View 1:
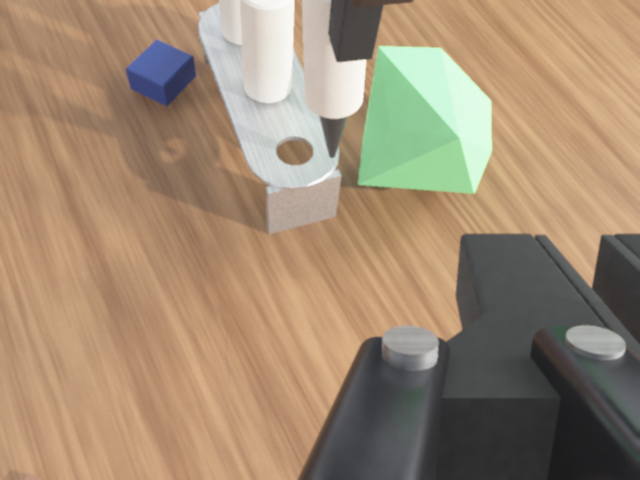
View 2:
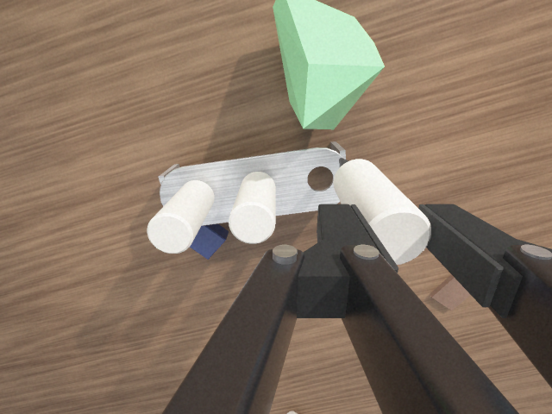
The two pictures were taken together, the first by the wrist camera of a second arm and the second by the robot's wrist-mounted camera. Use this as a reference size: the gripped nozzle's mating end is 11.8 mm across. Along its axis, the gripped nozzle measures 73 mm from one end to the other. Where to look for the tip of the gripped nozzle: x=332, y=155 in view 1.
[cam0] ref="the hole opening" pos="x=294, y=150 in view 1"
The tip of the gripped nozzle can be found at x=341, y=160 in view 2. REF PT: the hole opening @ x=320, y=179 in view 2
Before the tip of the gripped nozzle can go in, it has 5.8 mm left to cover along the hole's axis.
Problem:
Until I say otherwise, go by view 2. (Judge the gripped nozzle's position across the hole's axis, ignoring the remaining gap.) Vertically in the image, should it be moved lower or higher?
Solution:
Lower
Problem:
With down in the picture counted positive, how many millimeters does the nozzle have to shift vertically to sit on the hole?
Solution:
11.6 mm
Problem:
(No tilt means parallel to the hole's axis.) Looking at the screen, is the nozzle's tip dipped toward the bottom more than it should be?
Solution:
No
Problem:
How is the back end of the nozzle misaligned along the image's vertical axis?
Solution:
Tilted down
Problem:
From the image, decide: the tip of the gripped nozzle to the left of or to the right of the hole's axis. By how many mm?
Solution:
8.8 mm right
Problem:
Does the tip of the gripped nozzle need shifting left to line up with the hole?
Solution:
yes
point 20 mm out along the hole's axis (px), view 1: x=296, y=112
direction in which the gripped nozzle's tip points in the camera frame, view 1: [0.00, 0.52, 0.85]
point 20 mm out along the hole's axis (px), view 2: x=326, y=191
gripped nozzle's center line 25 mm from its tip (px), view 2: x=353, y=177
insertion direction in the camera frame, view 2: [0.00, -0.38, 0.92]
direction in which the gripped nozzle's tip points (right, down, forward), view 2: [0.00, -0.43, 0.90]
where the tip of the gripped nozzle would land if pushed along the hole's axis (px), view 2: x=338, y=157
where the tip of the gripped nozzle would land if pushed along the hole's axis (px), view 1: x=330, y=165
